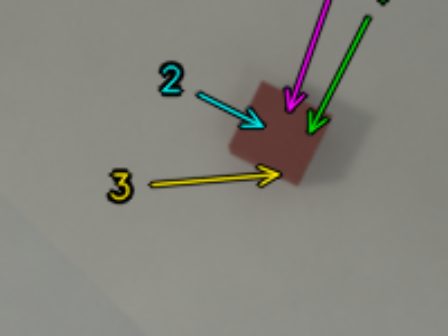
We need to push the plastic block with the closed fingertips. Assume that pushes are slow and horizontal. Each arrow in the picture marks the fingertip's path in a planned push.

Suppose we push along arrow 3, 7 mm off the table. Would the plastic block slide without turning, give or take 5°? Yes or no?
No
